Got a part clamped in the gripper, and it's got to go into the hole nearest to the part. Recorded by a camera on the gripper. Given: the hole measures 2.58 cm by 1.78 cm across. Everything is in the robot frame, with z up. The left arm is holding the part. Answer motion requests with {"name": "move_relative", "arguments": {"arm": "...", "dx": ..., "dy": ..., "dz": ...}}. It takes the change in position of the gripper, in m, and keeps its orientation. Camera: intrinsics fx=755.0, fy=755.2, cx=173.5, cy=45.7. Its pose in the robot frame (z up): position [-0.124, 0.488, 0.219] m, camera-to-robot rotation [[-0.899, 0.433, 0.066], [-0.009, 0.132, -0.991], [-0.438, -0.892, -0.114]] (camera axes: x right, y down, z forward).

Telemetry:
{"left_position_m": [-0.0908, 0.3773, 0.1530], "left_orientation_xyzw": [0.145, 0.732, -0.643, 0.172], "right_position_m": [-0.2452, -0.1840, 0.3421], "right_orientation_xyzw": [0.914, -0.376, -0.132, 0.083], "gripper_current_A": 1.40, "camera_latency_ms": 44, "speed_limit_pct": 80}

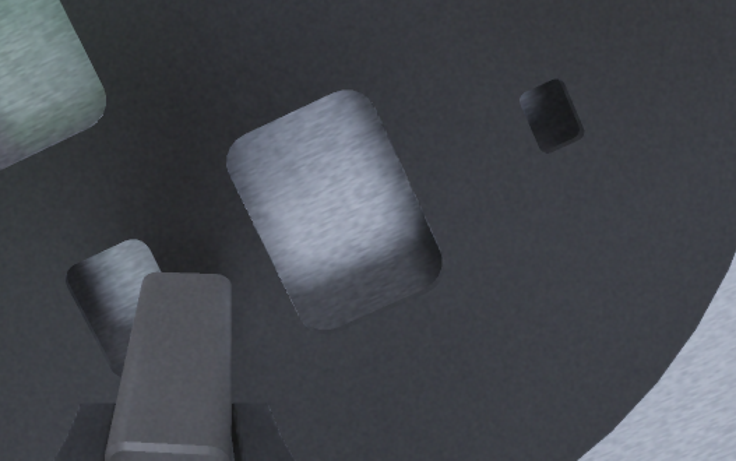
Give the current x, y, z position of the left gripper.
[-0.0908, 0.3773, 0.1530]
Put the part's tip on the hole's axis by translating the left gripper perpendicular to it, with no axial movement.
{"name": "move_relative", "arguments": {"arm": "left", "dx": 0.0098, "dy": 0.0000, "dz": 0.0054}}
